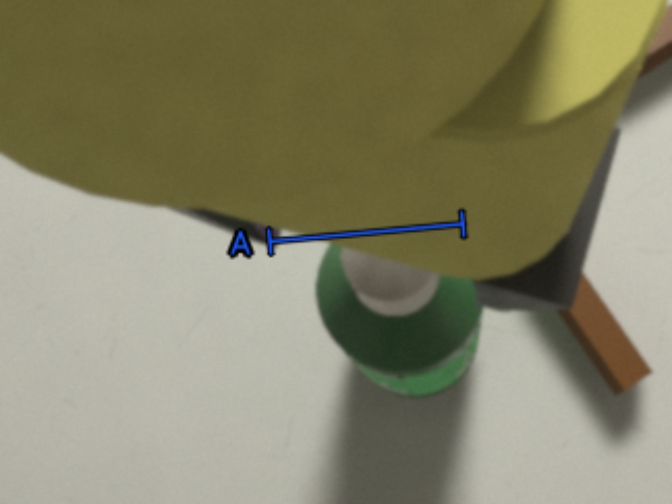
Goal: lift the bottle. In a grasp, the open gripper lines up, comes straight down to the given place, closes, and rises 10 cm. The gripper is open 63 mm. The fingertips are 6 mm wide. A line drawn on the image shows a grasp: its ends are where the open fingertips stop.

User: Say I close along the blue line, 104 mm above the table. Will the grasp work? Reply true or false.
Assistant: false
